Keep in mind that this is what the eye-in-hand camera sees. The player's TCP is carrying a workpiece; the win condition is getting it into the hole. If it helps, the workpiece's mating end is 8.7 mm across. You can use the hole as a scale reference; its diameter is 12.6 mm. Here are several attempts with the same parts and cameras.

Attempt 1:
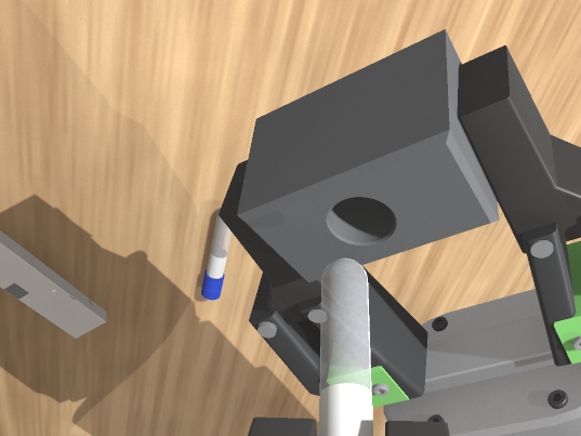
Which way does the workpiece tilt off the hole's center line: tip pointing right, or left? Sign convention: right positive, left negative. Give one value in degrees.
-4
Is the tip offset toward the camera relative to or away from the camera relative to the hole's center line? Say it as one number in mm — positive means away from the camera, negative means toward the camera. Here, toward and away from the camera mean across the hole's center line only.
4.6
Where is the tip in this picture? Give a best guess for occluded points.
(344, 263)

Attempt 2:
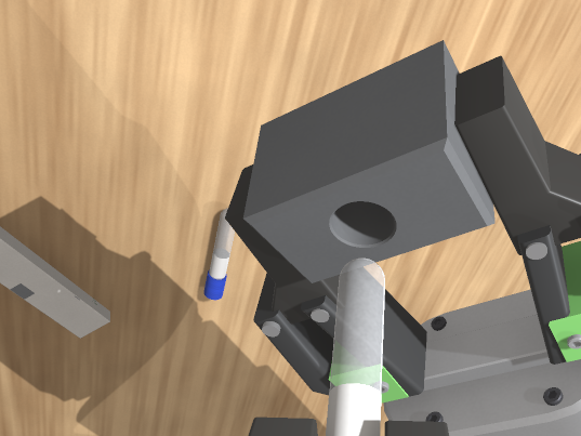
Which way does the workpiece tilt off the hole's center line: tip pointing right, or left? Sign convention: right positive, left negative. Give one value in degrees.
0
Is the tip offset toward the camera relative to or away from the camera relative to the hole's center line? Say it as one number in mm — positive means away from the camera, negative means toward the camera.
0.3
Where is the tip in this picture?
(363, 263)

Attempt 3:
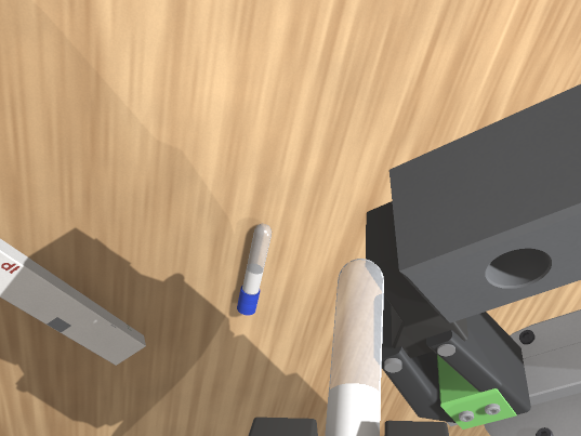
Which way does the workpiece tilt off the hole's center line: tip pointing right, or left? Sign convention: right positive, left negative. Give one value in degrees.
5
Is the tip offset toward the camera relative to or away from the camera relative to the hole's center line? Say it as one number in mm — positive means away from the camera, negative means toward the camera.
-10.0
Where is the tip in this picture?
(361, 264)

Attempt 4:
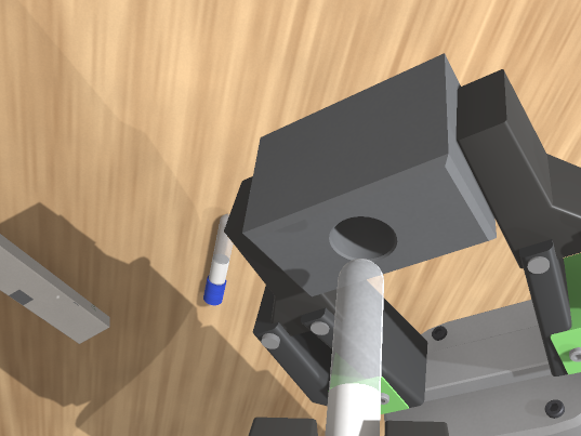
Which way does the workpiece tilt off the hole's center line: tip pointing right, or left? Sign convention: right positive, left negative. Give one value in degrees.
0
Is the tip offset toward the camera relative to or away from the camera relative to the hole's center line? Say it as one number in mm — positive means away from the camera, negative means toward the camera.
0.0
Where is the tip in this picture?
(361, 264)

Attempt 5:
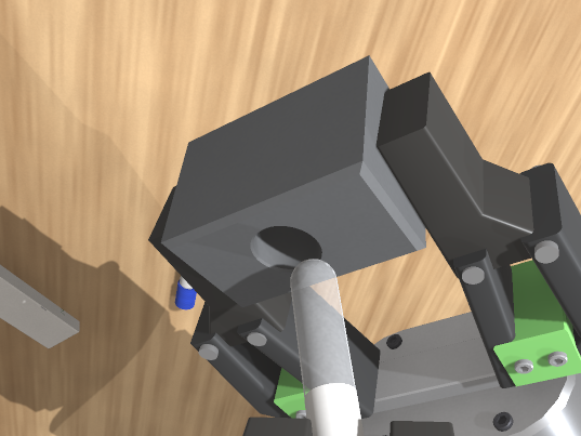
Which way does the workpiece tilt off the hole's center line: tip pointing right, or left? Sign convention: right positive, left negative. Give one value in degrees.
-11
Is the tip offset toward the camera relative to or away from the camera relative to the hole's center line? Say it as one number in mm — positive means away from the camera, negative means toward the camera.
1.1
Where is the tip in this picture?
(311, 264)

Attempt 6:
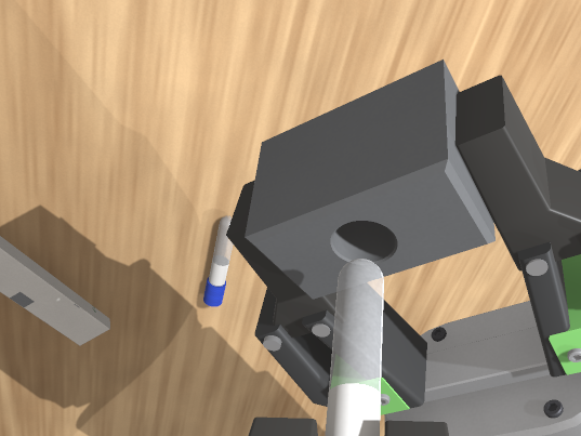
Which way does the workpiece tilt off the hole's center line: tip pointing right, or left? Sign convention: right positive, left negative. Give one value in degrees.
0
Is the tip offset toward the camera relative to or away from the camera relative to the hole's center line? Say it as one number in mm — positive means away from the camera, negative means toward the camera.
-1.7
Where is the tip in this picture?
(361, 264)

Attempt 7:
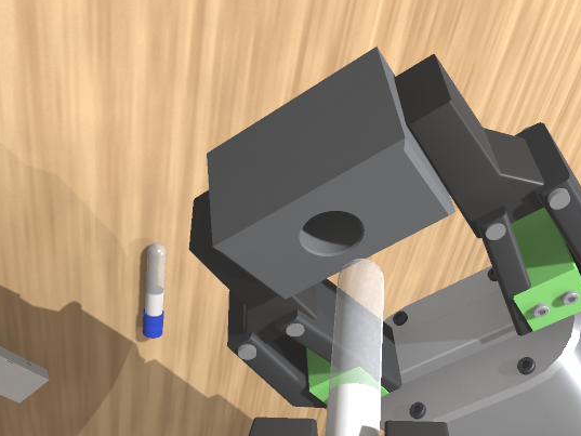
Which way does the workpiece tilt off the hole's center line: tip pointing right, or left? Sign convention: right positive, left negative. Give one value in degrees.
12
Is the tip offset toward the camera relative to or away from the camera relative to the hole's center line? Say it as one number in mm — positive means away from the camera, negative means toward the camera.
-2.7
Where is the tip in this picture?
(361, 264)

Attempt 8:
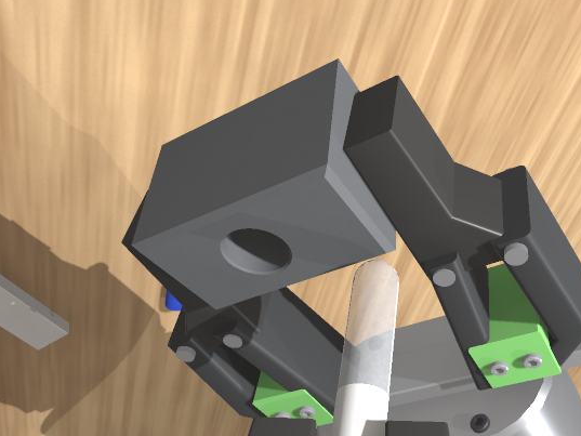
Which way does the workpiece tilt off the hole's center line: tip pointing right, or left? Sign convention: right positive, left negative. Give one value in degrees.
3
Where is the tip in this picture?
(378, 265)
